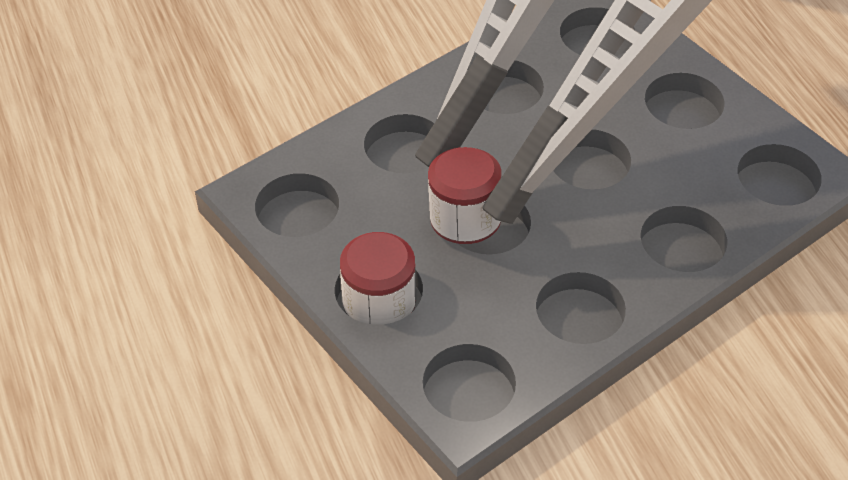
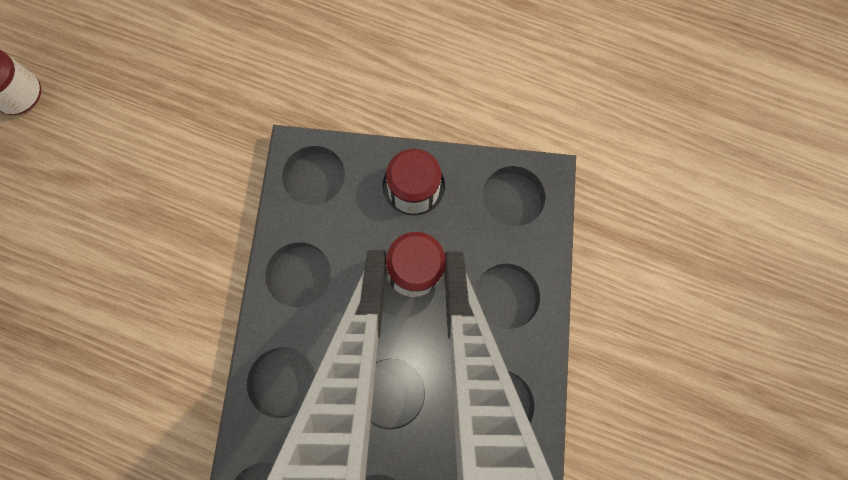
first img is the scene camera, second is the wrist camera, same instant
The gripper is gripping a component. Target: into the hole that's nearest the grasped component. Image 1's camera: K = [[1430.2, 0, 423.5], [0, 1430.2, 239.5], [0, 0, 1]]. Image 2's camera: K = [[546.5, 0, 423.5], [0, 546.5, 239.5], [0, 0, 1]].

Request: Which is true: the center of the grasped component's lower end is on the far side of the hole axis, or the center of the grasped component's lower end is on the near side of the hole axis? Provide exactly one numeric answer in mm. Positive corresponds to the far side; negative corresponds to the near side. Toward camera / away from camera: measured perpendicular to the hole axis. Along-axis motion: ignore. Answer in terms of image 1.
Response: -1.2
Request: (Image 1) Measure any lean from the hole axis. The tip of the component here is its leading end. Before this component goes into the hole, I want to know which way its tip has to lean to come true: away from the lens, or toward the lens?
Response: Away from the lens
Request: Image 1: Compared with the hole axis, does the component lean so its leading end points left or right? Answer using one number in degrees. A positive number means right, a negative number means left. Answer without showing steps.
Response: 2
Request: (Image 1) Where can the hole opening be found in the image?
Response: (488, 221)
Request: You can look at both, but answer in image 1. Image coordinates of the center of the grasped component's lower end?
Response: (466, 222)
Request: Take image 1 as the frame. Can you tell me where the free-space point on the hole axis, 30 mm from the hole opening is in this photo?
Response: (491, 149)
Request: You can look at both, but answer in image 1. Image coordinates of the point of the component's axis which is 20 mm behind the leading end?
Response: (464, 173)
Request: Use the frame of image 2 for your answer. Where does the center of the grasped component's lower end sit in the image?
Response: (413, 270)
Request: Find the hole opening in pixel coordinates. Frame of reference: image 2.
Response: (402, 284)
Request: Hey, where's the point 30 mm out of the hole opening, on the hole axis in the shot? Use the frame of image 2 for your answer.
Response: (400, 270)
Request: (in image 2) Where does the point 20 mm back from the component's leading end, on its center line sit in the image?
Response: (416, 260)
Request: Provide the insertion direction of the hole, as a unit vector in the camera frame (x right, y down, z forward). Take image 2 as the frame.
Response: [-0.02, 0.23, 0.97]
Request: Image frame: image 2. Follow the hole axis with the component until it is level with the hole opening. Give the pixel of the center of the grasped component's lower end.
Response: (413, 271)
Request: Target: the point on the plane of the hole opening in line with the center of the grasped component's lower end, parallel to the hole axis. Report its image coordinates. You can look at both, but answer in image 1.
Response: (466, 223)
